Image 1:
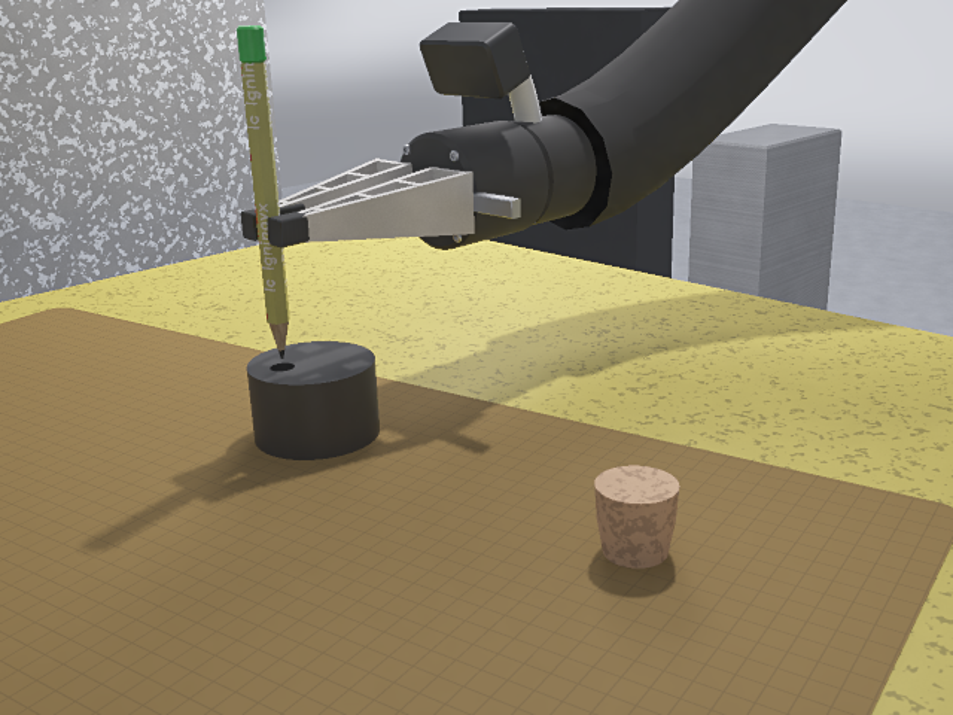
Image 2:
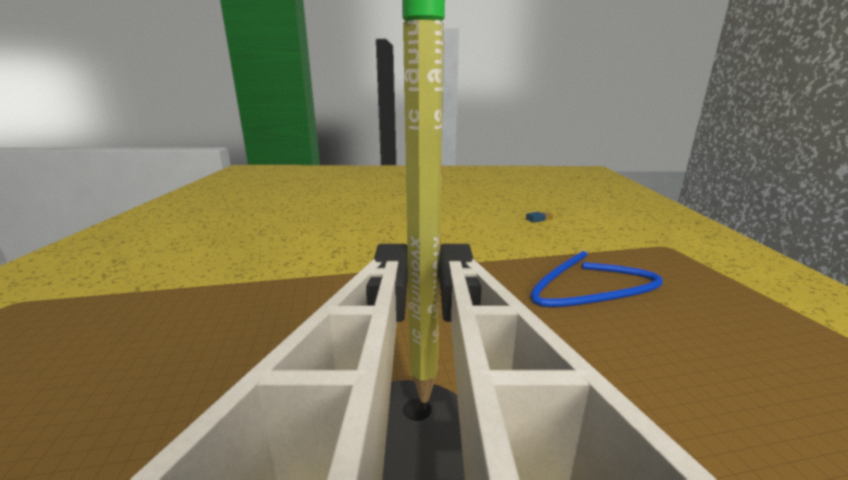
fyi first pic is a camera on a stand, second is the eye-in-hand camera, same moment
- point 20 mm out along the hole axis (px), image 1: (278, 324)
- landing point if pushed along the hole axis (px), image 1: (282, 364)
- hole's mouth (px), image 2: (417, 409)
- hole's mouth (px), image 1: (282, 367)
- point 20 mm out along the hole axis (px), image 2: (416, 367)

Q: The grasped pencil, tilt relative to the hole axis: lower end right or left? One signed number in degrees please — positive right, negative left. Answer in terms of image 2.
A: 0
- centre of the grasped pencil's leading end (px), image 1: (282, 358)
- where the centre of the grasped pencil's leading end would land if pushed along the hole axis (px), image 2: (424, 413)

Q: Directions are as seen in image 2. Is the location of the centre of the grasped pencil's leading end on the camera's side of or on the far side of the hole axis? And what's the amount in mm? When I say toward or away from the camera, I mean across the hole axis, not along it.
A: camera's side, 2.2 mm

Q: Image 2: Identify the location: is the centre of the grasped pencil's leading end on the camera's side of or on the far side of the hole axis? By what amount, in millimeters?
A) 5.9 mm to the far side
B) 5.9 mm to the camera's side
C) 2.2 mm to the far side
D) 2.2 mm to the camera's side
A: D
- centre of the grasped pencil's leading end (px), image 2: (424, 408)
